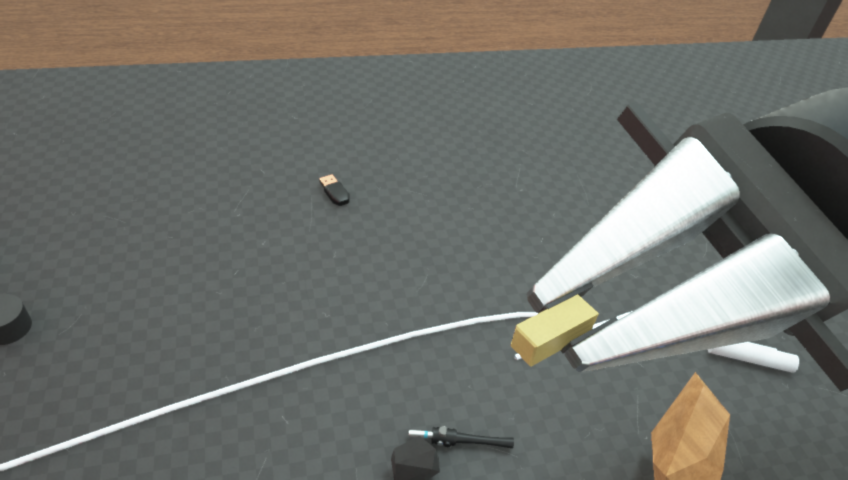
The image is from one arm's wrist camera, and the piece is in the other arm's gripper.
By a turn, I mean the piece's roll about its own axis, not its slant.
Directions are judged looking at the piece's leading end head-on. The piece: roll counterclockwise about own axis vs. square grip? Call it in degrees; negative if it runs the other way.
+19
